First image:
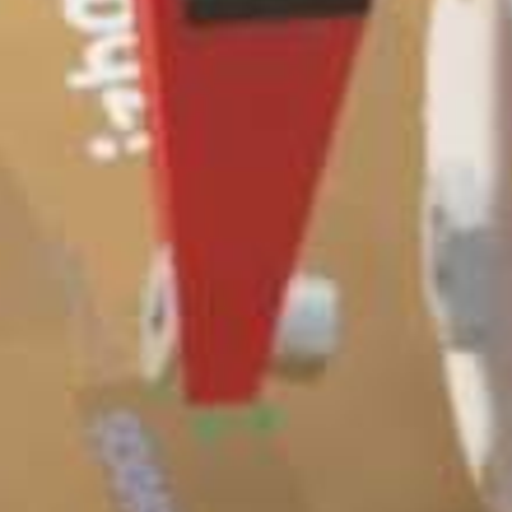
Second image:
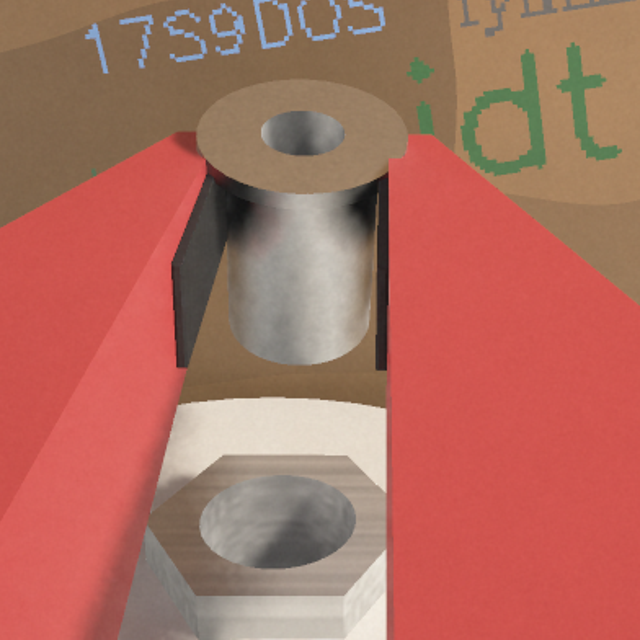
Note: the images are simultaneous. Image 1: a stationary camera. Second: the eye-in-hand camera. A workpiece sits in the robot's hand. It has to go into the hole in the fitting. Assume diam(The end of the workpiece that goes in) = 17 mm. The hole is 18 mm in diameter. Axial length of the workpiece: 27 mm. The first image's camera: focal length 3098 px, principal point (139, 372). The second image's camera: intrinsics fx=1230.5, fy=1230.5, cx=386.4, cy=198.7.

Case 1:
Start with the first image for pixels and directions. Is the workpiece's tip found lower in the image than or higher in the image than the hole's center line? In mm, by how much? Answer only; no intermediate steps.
lower, 9.8 mm
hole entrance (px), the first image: (440, 259)
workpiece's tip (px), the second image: (299, 316)
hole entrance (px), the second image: (278, 519)
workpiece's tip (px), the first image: (319, 331)
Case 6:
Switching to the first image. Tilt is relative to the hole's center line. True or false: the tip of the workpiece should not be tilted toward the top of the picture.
False
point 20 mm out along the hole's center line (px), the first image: (314, 270)
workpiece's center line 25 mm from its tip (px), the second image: (302, 144)
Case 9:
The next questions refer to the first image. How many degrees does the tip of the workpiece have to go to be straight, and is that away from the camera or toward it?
9°, toward the camera
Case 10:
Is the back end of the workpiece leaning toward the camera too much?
Yes
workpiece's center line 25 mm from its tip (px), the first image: (169, 311)
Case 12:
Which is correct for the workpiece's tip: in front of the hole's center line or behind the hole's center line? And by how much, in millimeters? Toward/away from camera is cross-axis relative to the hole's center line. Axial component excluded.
behind, 11.9 mm
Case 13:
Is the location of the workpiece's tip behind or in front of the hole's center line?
behind
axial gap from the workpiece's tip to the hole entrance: 18.4 mm
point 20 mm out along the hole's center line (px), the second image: (275, 365)
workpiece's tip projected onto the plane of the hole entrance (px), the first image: (431, 322)
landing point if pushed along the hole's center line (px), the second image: (301, 446)
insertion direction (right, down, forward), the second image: [-0.01, 0.93, 0.36]
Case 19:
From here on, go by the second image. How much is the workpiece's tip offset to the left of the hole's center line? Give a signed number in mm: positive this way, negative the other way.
-2.9
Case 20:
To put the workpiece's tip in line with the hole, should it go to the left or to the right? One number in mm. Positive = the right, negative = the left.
-2.9
